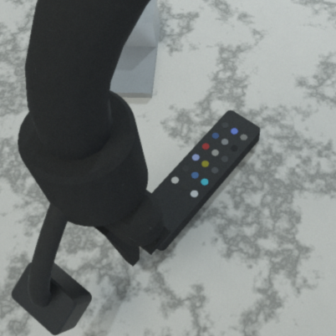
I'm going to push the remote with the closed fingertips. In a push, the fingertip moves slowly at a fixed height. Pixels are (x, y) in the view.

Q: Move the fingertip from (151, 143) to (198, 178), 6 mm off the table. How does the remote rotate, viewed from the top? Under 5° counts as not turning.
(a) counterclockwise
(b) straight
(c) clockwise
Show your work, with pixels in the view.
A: In the view, it goes mostly right.
The center of mass is at (197, 176).
The push's line passes through the center of mass.
Pushing right, through the center of mass, slides it with almost no turn.
Answer: b
